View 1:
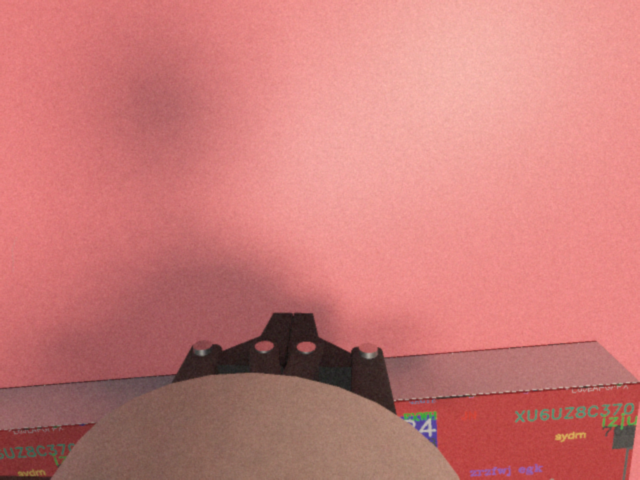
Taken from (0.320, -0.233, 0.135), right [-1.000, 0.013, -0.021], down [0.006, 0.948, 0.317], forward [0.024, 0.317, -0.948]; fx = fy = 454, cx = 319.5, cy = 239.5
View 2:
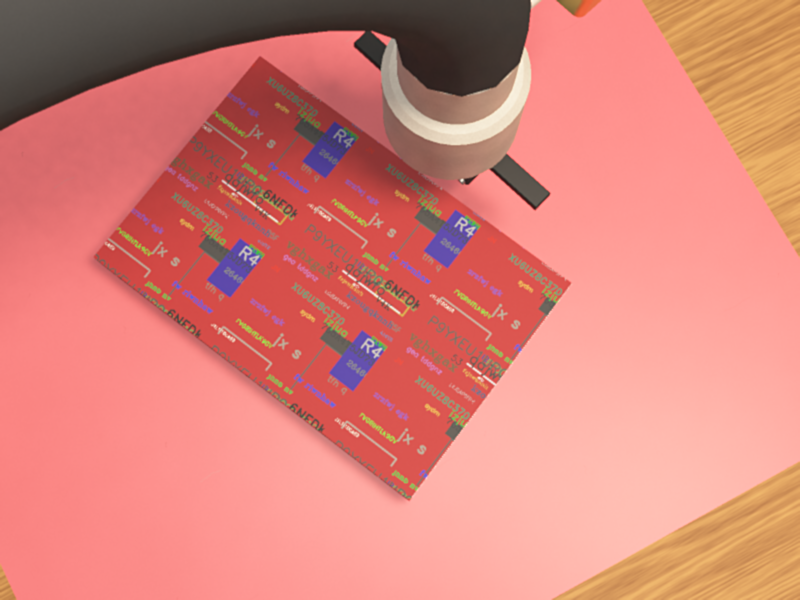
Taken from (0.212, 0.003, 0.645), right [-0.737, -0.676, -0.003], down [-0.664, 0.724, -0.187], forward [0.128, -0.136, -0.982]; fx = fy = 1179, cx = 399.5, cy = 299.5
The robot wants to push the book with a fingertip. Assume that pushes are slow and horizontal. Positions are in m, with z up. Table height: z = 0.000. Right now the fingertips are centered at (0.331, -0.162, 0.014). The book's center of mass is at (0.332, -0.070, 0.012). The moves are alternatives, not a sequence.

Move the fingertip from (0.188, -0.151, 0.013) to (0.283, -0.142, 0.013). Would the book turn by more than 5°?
Yes.

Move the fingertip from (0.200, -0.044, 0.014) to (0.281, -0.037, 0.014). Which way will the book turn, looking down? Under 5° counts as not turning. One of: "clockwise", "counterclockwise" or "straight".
clockwise

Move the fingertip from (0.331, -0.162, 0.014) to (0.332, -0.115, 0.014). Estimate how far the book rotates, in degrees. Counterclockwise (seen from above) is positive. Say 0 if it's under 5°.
0
